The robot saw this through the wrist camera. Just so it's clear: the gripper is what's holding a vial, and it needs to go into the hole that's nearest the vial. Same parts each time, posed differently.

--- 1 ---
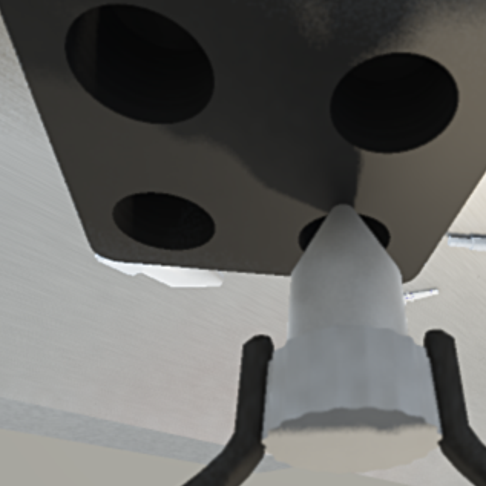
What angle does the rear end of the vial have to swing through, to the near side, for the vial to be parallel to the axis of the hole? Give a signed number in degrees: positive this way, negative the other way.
-8
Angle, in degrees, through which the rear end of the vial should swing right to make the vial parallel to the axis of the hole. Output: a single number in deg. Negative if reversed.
0
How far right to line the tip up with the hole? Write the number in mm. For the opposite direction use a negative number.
0.2
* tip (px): [342, 213]
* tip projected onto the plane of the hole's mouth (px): [342, 211]

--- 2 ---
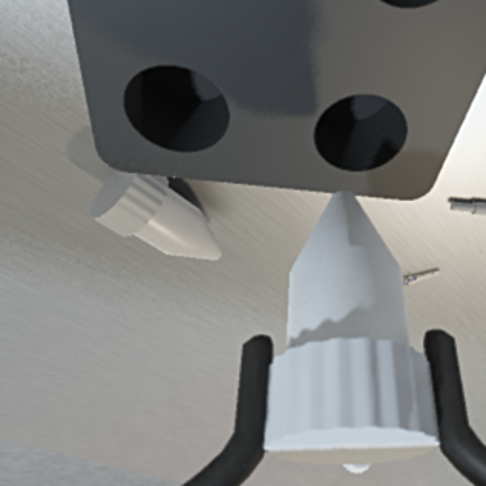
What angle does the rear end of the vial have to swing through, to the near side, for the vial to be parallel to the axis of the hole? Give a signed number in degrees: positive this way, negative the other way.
7
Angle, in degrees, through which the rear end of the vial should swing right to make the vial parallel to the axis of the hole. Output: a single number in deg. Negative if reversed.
4
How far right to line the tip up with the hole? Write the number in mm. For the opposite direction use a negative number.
6.8
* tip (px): [343, 199]
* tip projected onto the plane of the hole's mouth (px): [337, 145]

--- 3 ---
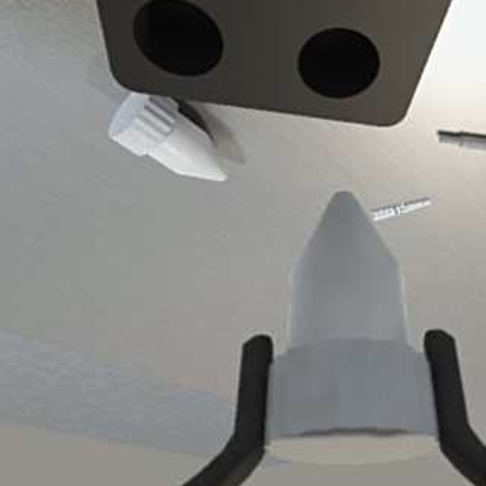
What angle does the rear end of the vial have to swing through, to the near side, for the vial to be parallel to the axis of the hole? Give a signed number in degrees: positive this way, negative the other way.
0
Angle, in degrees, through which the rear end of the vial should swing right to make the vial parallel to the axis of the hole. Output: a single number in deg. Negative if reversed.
0
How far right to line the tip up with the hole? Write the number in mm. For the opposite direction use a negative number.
0.0
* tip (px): [343, 199]
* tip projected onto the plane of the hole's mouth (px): [338, 65]

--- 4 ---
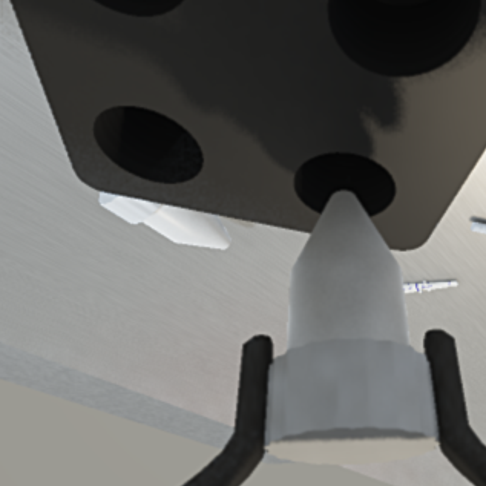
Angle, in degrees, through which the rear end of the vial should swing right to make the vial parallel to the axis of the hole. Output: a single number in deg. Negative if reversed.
-7
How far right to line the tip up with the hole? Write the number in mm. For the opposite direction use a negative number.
0.0
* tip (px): [343, 199]
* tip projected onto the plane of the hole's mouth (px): [344, 190]

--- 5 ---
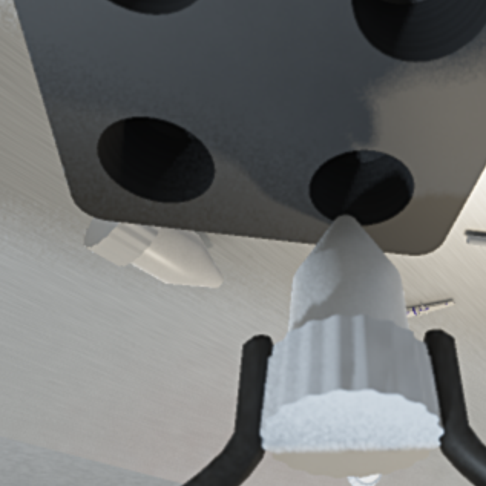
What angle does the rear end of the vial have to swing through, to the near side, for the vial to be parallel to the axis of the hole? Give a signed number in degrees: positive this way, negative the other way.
-8
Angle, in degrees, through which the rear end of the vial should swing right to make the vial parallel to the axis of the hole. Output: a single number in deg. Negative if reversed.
0
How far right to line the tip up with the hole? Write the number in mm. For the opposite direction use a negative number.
4.5
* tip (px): [345, 224]
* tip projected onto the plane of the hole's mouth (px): [345, 223]

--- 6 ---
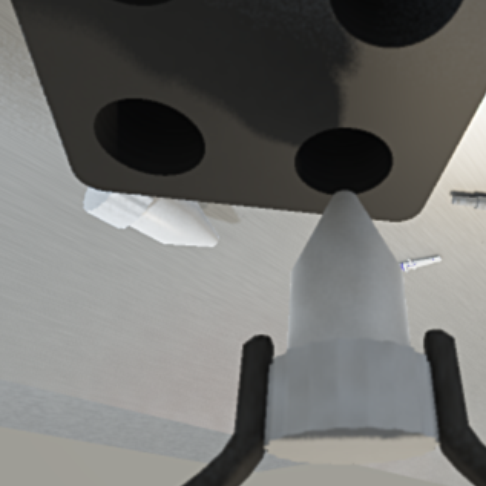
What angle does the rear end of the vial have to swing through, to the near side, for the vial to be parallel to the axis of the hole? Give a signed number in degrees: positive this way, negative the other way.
0
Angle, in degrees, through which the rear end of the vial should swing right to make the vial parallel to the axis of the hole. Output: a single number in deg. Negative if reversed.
0
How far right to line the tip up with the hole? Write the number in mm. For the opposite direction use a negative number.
0.2
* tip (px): [344, 198]
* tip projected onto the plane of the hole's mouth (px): [343, 165]

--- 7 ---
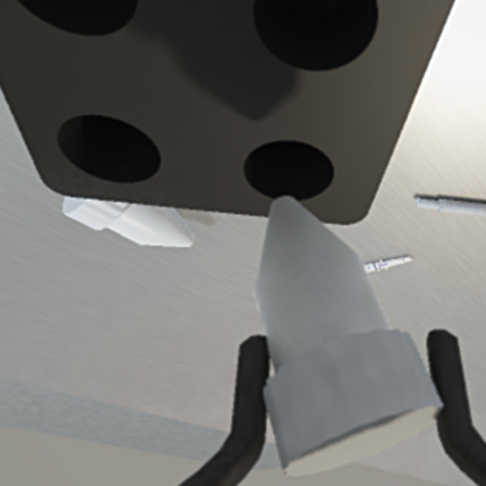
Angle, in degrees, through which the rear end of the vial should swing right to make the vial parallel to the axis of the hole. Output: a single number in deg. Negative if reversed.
-18
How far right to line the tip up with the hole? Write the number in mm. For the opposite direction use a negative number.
1.2
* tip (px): [283, 204]
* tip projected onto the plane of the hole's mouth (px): [286, 147]

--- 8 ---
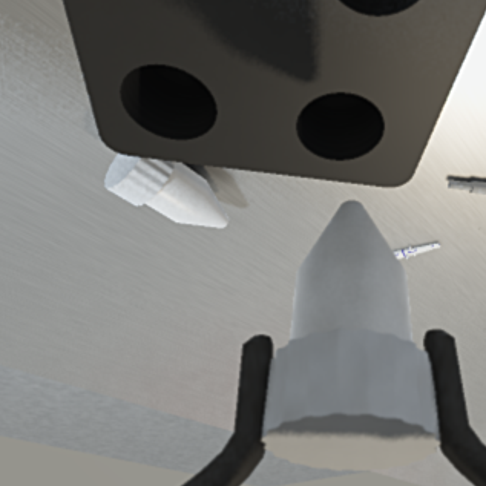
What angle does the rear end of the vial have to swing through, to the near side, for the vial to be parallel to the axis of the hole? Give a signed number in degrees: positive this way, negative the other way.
-4
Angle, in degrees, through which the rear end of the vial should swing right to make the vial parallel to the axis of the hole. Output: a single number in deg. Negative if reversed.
2
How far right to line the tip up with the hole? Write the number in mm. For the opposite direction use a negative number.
-2.6
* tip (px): [351, 208]
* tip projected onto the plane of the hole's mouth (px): [349, 128]
